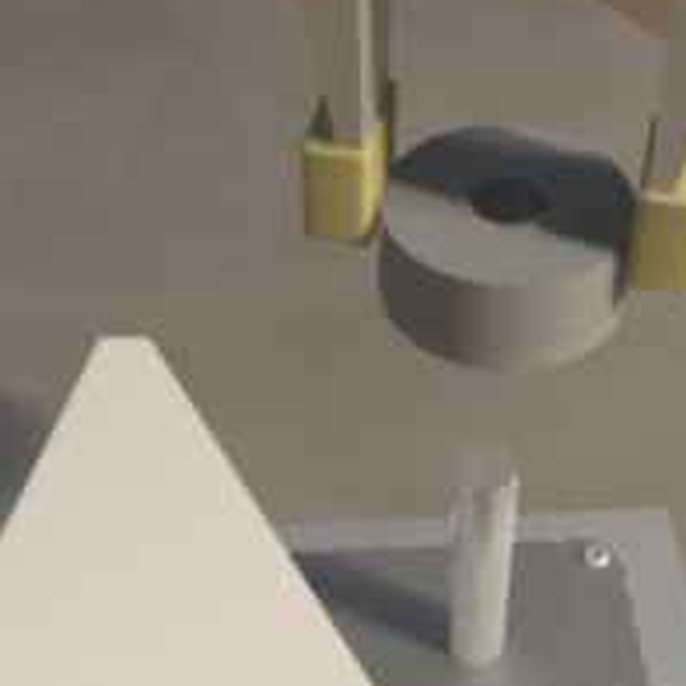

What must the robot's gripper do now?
It's lined up and straight, so slide it straight on.
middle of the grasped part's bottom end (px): (501, 287)
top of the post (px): (487, 466)
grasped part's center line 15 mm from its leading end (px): (507, 208)
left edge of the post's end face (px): (456, 463)
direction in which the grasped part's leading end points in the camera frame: [0.02, 0.72, 0.69]
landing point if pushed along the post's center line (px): (487, 467)
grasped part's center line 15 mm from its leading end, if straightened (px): (506, 208)
